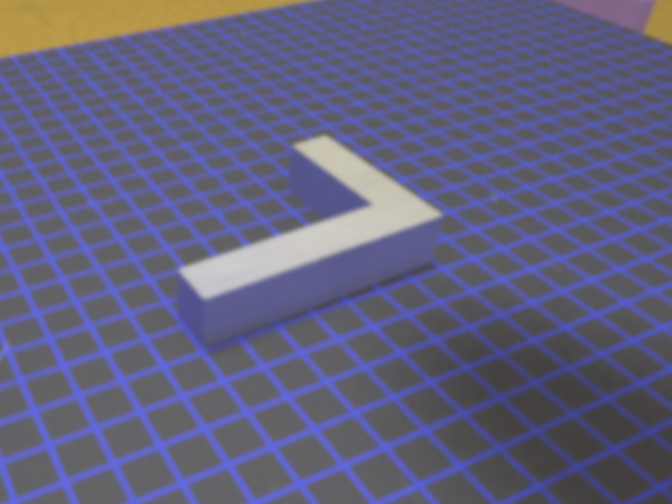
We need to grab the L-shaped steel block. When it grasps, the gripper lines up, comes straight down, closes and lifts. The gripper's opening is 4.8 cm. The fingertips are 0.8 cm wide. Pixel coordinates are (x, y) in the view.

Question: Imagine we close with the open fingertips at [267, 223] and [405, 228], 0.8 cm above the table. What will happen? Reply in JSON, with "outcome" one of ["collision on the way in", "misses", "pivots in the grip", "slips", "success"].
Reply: {"outcome": "collision on the way in"}
